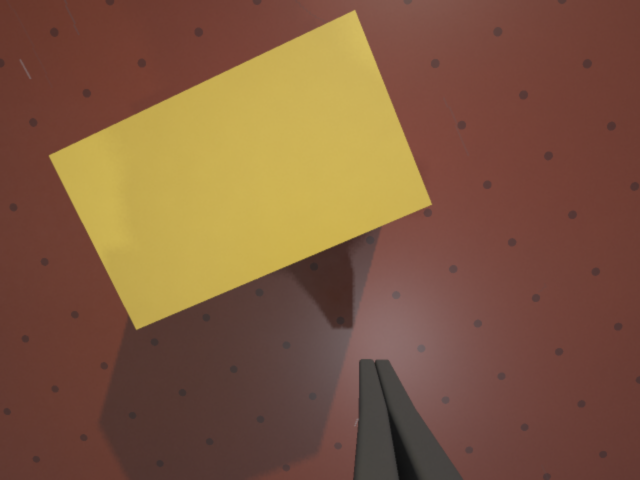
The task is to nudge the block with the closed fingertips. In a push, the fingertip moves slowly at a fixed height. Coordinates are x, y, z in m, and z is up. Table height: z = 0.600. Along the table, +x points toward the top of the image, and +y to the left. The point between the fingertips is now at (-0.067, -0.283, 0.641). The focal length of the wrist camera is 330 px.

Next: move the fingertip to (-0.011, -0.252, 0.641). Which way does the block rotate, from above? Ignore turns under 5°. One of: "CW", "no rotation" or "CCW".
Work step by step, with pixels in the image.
The push goes from (373, 397) to (267, 207).
In the image, it goes mostly up.
The center of mass is at (263, 186). Projected to the push's height, it's at (254, 183).
The push's line passes through the center of mass.
Pushing up, through the center of mass, slides it with almost no turn.
Answer: no rotation

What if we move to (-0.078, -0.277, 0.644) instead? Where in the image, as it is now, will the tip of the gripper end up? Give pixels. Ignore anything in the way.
(354, 438)

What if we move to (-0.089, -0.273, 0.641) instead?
(342, 463)

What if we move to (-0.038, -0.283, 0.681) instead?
(409, 374)
